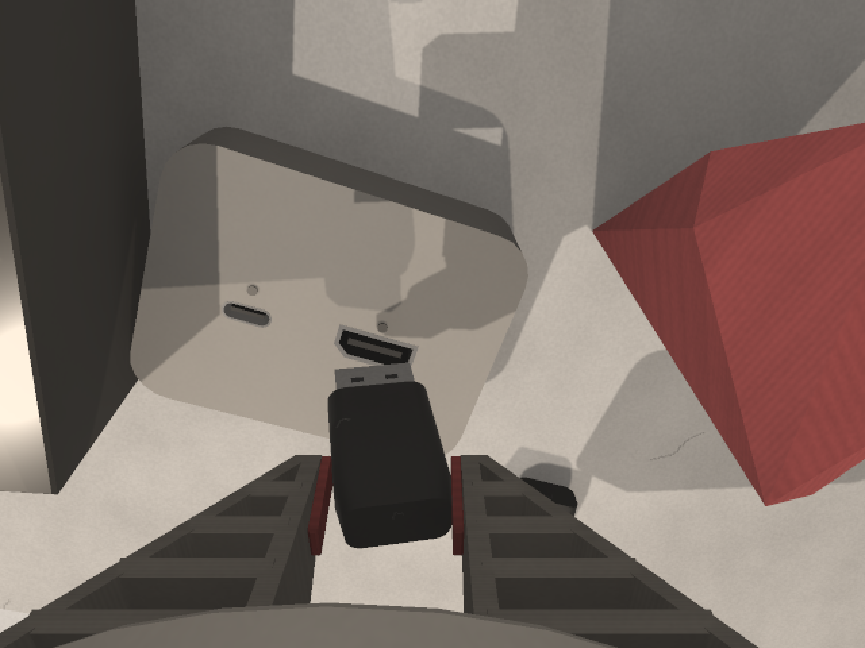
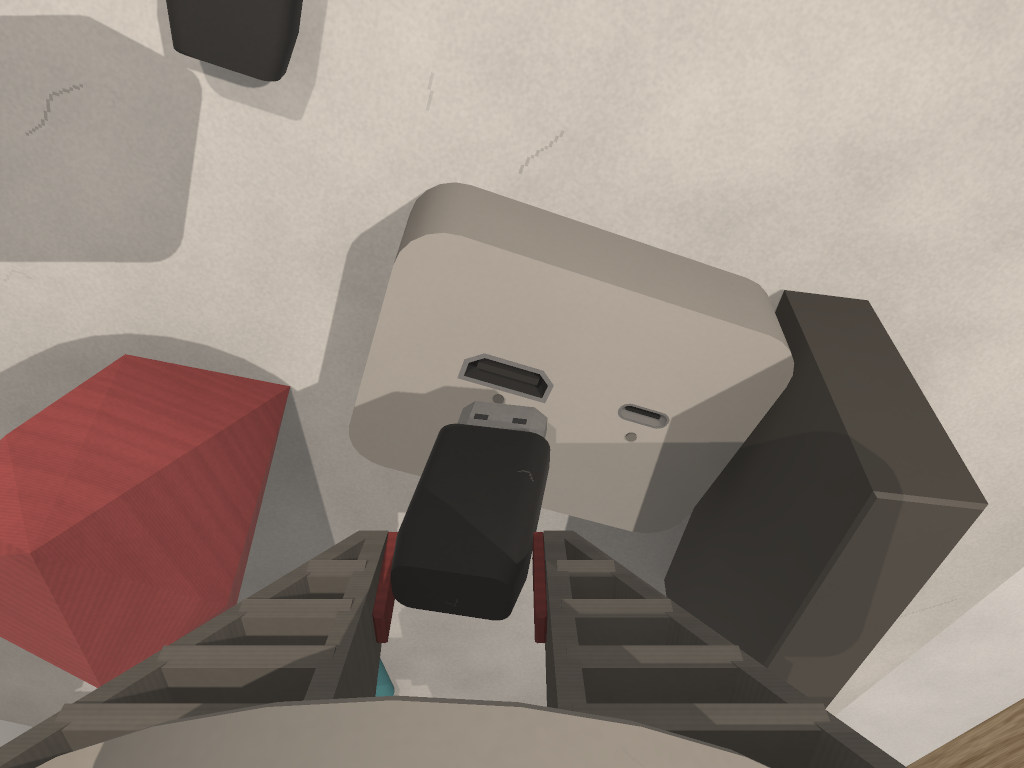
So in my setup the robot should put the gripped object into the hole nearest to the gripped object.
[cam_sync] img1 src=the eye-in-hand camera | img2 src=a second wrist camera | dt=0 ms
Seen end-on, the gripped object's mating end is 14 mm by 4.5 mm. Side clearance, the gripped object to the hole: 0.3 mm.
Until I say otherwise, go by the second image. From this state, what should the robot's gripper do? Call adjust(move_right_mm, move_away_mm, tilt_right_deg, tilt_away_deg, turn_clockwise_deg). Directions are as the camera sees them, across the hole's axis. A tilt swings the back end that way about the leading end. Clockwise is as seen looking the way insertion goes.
adjust(0.0, 0.1, 8, 4, 19)

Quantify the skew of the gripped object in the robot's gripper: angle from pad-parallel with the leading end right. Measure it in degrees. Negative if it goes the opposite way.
10
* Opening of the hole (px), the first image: [374, 350]
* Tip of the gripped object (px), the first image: [372, 375]
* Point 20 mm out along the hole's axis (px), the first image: [370, 403]
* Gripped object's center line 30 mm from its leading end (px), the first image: [392, 487]
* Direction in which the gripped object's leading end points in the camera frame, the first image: [-0.17, -0.50, 0.85]
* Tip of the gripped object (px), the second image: [505, 414]
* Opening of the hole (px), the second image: [507, 376]
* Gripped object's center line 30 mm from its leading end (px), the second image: [463, 550]
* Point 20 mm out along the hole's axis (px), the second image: [501, 458]
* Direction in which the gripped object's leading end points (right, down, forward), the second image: [0.17, -0.56, 0.81]
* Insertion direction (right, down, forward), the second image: [0.04, -0.64, 0.77]
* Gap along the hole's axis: 0.010 m
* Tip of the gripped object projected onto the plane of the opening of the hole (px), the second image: [507, 376]
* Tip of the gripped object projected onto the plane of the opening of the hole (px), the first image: [374, 350]

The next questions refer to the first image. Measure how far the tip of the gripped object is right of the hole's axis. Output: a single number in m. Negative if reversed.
0.000
